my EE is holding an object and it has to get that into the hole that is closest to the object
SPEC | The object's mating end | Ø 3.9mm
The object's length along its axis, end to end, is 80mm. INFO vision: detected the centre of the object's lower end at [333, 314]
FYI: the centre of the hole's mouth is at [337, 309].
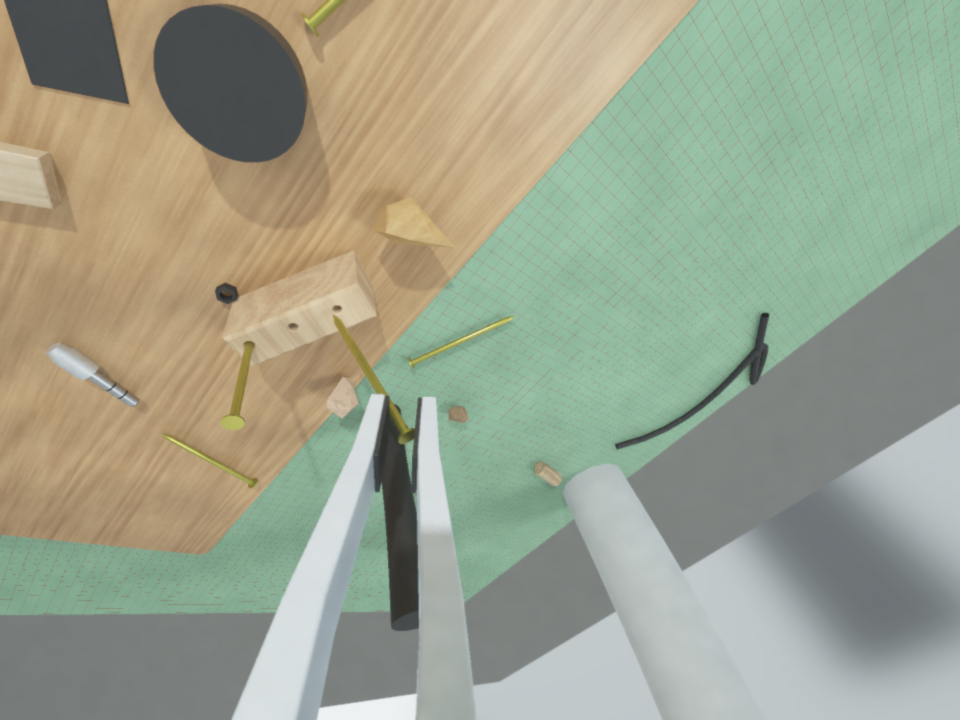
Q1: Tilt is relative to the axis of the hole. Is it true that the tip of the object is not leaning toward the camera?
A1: No
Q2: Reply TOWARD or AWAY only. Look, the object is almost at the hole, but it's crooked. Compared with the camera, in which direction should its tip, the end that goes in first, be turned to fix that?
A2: AWAY
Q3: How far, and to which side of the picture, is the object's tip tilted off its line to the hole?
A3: 19.9° to the left
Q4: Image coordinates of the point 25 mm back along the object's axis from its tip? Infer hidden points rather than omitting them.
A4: [353, 347]
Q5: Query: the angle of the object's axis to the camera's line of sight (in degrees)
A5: 44.1°
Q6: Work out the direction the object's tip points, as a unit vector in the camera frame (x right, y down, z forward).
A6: [-0.55, -0.67, 0.50]
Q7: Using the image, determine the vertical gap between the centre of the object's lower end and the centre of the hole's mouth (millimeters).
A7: 4.3 mm
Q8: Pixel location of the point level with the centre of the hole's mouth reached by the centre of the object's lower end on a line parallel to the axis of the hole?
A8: [333, 309]
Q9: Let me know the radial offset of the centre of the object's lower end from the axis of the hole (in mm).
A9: 2.0 mm
